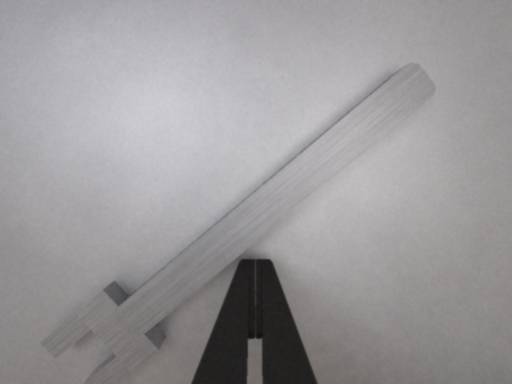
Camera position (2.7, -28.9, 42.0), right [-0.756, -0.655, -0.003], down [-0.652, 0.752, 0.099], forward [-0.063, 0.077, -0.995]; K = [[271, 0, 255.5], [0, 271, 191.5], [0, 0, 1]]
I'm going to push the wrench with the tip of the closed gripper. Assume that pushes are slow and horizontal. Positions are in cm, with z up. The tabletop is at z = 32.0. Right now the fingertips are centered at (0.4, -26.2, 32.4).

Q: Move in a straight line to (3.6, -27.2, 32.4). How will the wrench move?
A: It slides, and turns counterclockwise by about 15° (seen from above).
